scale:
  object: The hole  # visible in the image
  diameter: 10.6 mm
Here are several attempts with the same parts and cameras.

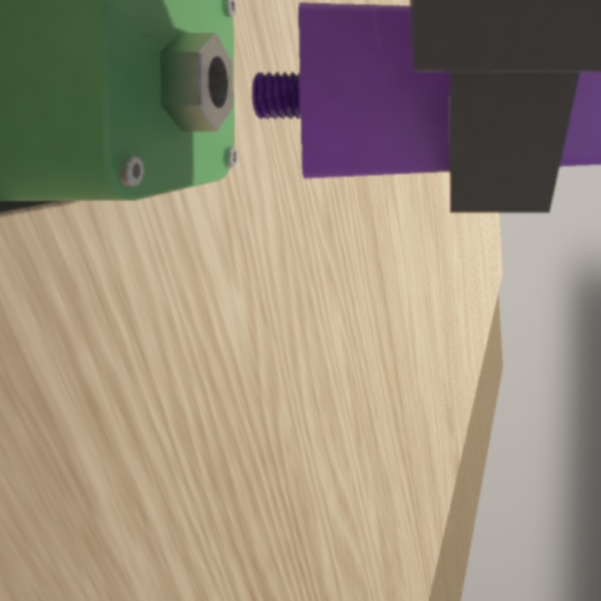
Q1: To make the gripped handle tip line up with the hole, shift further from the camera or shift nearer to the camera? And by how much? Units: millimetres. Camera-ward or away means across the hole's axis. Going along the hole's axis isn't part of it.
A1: Nearer, 2 mm
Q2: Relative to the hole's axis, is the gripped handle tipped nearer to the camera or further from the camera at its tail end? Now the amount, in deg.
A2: Further, 1 deg
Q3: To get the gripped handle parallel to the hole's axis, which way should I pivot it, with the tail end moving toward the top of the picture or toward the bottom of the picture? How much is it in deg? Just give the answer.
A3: Down, 1 deg

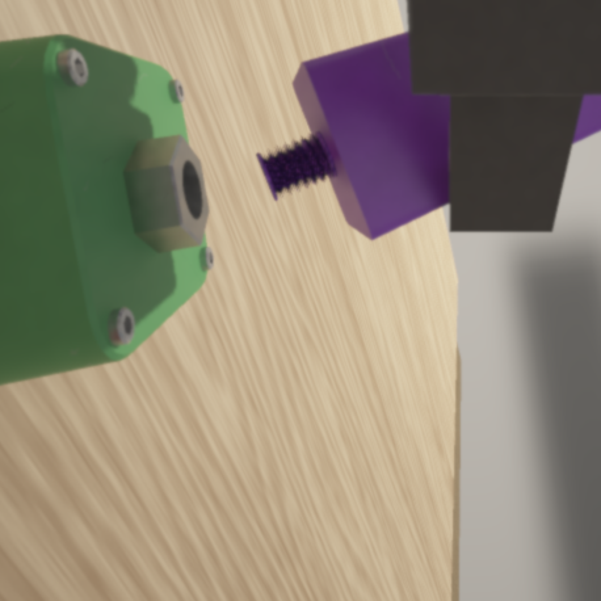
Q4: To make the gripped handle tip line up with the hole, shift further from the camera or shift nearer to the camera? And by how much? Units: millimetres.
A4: Nearer, 3 mm
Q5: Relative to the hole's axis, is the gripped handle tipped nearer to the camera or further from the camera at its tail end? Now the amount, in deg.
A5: Further, 10 deg
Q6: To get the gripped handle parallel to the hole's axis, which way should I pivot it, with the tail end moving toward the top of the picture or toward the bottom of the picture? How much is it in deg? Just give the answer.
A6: Down, 12 deg

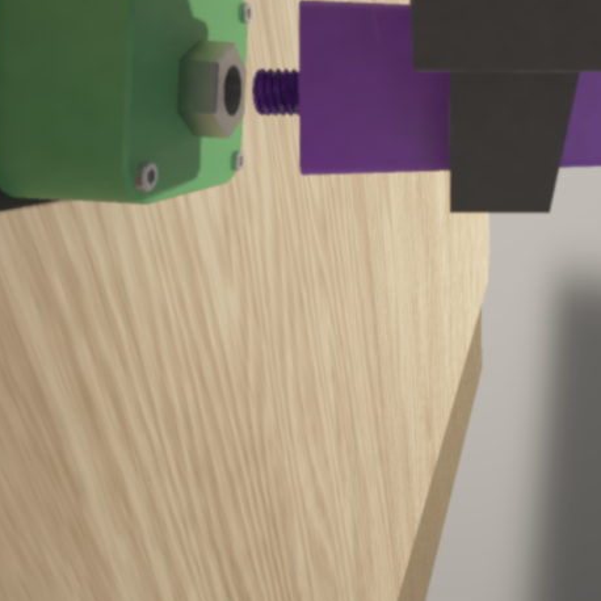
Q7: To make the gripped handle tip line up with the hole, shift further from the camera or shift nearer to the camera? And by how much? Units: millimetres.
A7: 0 mm
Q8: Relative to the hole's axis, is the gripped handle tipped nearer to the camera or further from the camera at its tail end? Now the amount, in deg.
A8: Nearer, 1 deg
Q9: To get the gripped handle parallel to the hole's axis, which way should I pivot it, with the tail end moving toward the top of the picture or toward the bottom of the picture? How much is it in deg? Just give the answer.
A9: Down, 4 deg

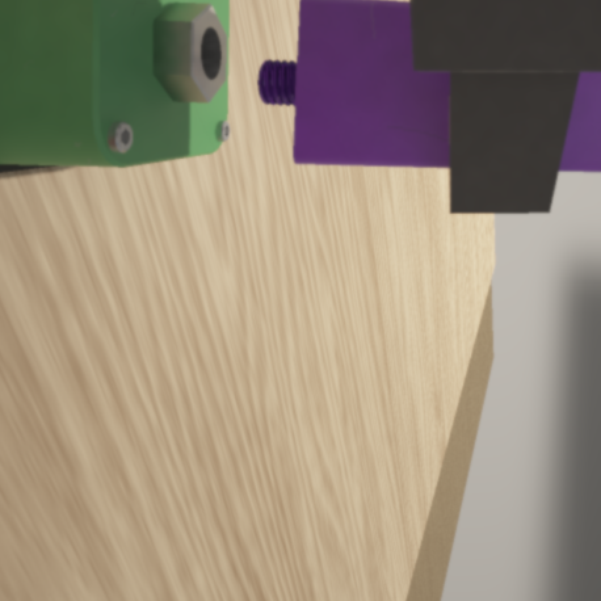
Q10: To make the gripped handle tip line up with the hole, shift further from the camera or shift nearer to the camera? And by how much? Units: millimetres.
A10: Nearer, 7 mm
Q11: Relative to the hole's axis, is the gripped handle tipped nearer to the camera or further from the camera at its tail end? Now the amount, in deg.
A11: Nearer, 5 deg
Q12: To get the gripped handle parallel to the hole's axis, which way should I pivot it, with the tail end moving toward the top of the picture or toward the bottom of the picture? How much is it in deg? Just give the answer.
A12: Up, 1 deg

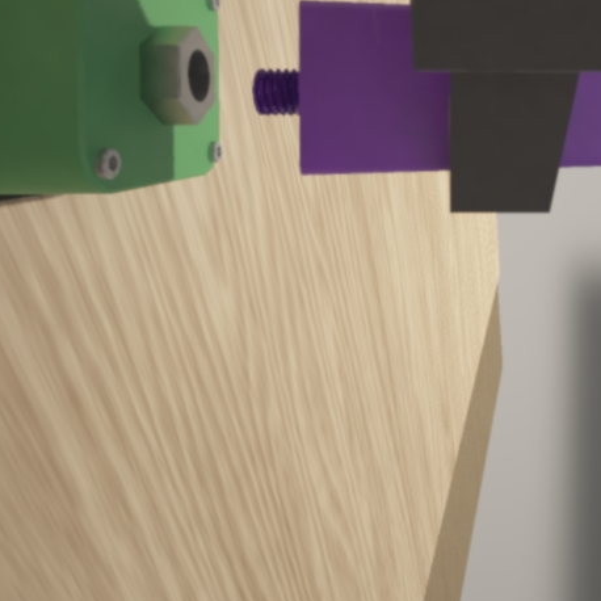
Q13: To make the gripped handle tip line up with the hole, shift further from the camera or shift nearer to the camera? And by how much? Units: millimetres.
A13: Nearer, 3 mm
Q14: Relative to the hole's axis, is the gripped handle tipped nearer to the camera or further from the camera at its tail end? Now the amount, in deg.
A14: 0 deg
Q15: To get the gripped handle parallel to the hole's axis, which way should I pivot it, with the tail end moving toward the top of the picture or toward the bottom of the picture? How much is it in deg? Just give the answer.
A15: 0 deg

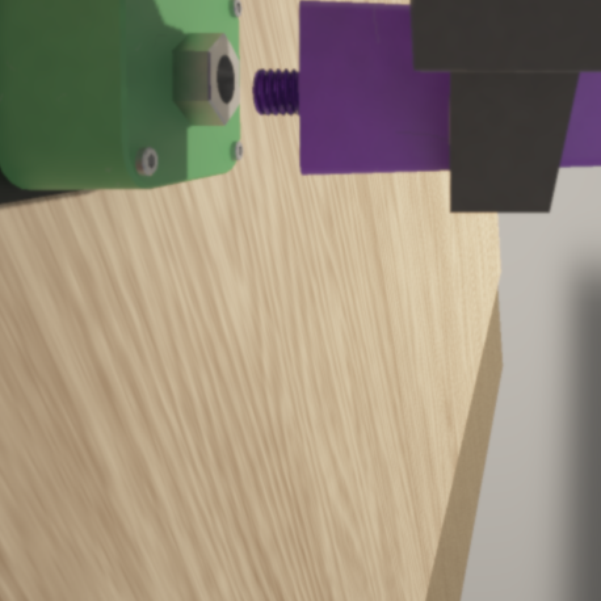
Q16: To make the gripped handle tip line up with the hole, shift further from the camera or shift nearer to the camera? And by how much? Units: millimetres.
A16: Further, 5 mm
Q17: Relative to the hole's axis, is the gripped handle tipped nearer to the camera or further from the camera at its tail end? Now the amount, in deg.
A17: 0 deg
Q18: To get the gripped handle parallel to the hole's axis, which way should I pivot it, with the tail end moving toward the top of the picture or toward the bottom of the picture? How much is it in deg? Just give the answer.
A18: 0 deg
